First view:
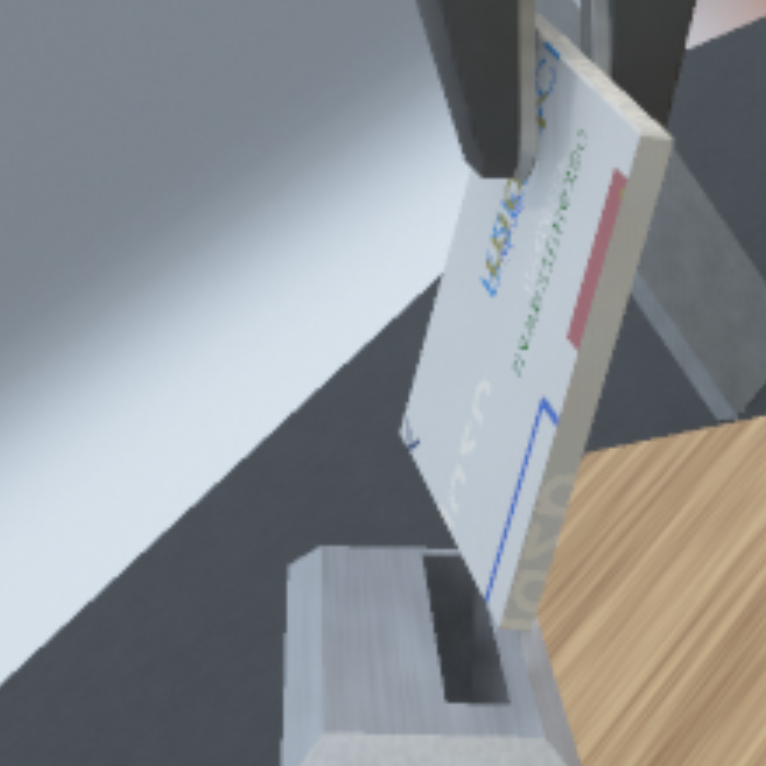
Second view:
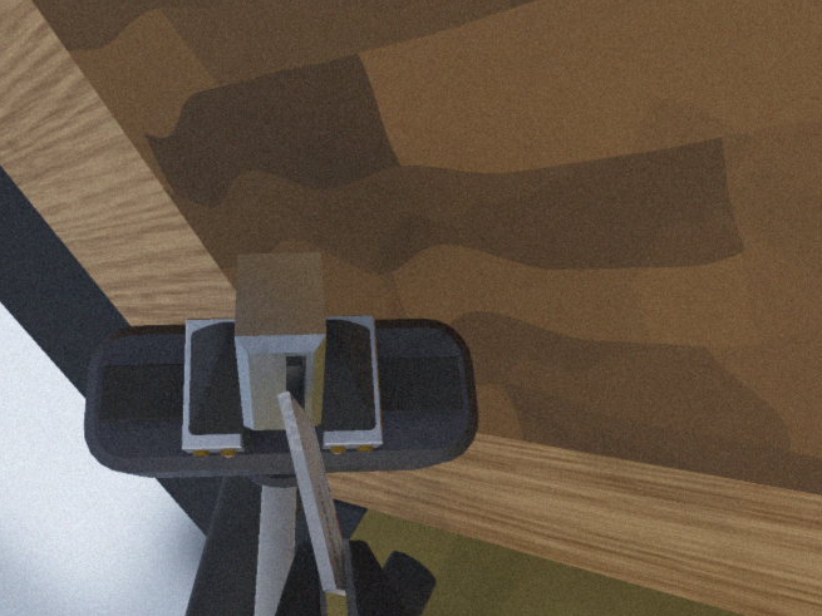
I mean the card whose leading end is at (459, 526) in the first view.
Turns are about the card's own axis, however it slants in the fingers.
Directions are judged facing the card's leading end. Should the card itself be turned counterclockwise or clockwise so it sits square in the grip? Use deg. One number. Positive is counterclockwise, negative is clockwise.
12

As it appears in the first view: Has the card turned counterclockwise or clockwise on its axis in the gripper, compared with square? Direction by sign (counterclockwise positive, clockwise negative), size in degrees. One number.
12

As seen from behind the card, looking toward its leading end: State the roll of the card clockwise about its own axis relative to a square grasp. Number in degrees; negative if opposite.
-12

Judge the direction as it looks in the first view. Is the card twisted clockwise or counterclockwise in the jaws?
Counterclockwise
